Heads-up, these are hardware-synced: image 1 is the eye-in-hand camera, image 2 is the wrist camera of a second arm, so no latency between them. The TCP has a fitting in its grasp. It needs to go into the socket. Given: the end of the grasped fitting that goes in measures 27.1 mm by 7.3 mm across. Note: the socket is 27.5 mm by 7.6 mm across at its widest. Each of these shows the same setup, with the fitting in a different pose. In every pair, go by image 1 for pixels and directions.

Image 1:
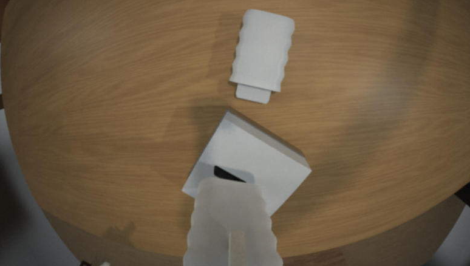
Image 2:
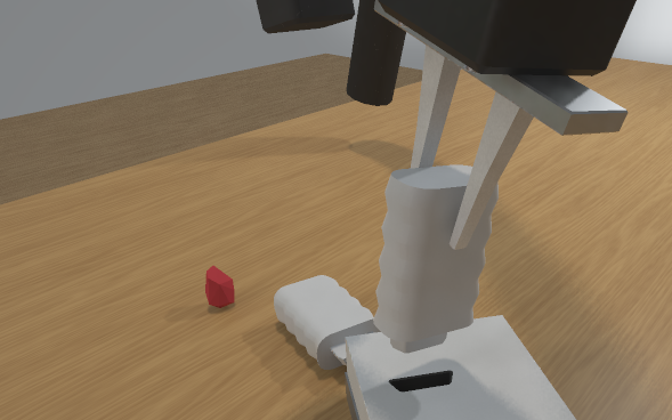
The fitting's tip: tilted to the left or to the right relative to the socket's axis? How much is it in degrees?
Left, 6 deg
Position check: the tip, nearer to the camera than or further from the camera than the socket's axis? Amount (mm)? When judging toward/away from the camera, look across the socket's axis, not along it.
Nearer, 5 mm
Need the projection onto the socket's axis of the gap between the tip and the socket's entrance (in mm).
16 mm

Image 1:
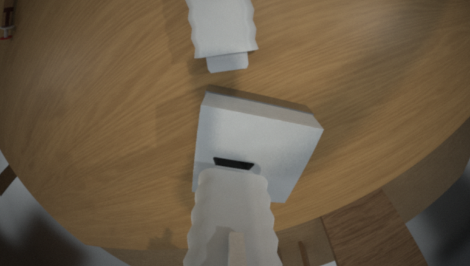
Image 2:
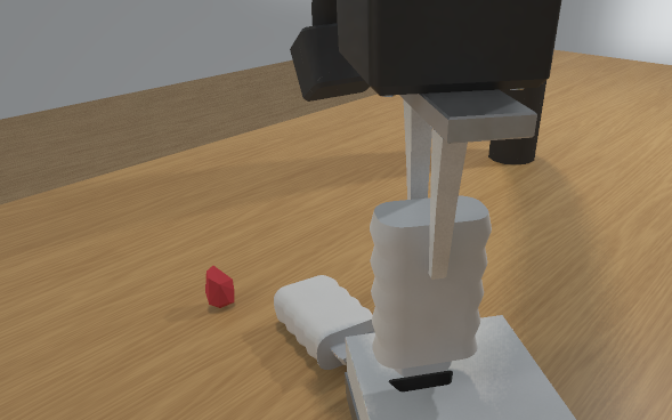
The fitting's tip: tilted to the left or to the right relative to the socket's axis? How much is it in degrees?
0 deg
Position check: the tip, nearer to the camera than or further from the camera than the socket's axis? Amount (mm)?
0 mm
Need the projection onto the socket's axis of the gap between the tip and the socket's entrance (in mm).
7 mm
